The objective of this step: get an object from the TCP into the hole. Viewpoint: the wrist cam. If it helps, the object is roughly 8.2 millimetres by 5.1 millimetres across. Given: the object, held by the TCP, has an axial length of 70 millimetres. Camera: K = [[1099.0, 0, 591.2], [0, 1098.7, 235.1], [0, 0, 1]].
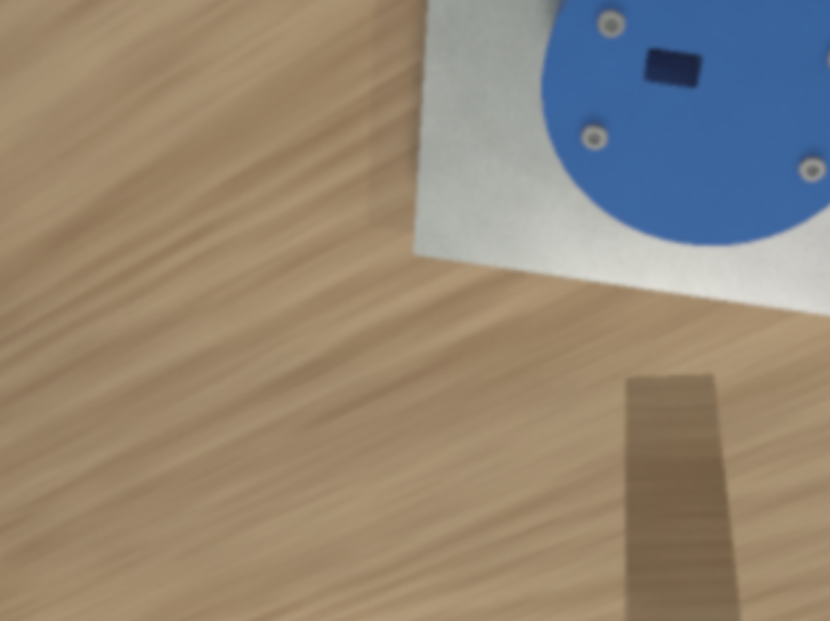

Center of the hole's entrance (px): (672, 68)
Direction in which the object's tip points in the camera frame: [0.03, -0.51, 0.86]
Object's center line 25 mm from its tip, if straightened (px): (670, 606)
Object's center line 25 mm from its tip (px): (682, 609)
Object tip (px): (670, 395)
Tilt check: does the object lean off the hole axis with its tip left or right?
Left
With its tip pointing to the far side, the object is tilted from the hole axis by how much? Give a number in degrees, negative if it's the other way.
-0.5
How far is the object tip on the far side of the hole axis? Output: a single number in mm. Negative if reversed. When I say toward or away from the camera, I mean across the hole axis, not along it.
-0.8
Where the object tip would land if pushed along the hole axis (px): (670, 63)
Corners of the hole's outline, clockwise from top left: (648, 46), (703, 55), (697, 89), (642, 81)
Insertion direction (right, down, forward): [0.06, -0.50, 0.86]
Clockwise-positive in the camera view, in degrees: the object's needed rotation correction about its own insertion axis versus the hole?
11.7°
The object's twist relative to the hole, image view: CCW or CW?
CCW
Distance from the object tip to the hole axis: 0.9 mm
